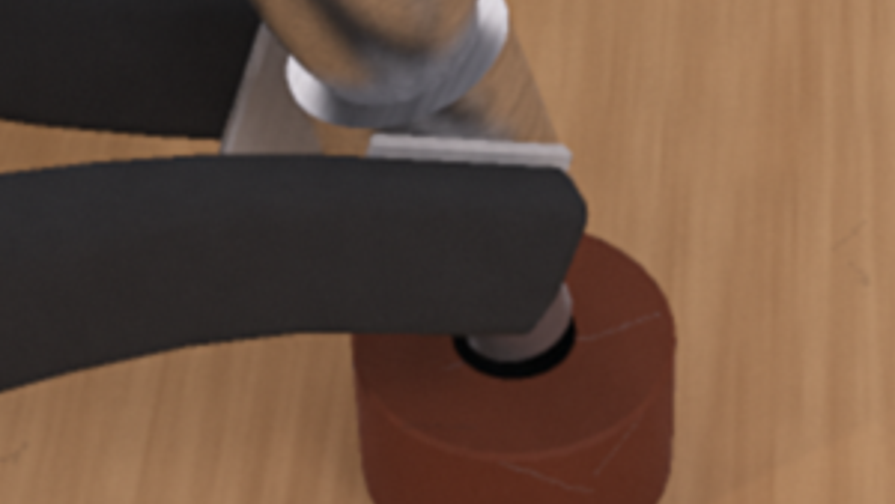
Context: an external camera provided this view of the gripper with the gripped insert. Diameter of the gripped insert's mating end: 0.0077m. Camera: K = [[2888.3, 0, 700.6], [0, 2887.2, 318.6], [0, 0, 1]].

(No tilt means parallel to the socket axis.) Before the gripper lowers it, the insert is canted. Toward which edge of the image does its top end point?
Left
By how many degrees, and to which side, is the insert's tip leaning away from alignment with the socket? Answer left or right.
15.3 degrees, right
